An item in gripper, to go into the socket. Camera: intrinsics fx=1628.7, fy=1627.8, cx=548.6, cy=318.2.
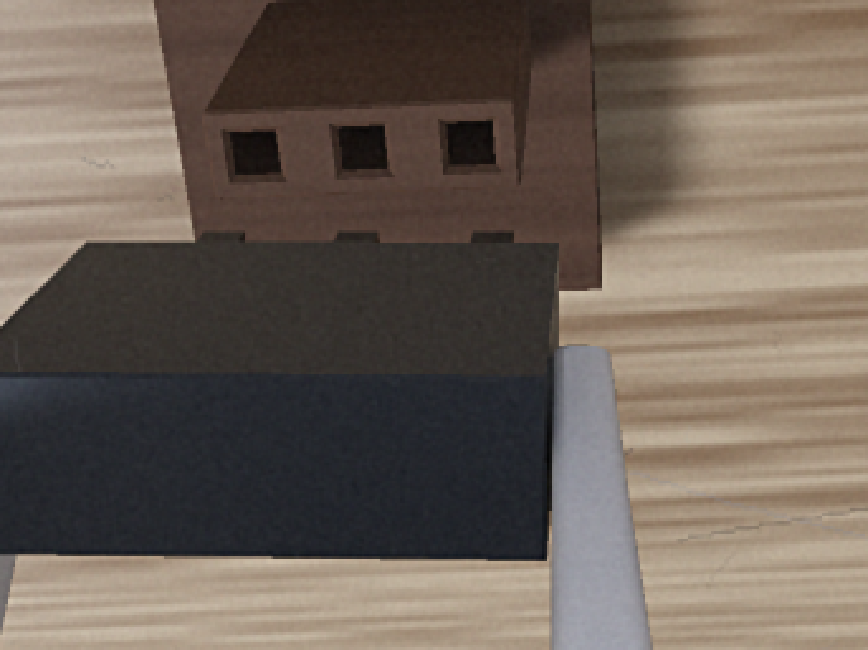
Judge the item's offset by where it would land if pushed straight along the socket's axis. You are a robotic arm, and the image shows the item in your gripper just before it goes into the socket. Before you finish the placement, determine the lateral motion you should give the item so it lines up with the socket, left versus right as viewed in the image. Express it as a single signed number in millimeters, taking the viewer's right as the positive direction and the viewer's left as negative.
-2.6 mm

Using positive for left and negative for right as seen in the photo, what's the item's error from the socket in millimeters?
-2.6 mm

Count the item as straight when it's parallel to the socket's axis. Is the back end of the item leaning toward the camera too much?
Yes

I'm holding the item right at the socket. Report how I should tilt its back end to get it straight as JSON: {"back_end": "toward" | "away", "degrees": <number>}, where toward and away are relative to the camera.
{"back_end": "away", "degrees": 6.9}

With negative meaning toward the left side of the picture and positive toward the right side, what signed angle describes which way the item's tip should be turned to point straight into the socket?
-3.3°

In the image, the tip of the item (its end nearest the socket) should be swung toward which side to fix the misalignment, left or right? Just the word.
left

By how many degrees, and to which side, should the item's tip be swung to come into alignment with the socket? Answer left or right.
3.3 degrees, left

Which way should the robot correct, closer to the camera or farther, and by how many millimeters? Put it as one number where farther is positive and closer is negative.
+6.0 mm

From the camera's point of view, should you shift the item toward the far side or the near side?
The far side

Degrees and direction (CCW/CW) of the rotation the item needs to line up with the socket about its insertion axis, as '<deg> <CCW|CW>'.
2.5 CCW

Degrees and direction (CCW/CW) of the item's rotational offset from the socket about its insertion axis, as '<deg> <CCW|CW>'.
2.5 CW
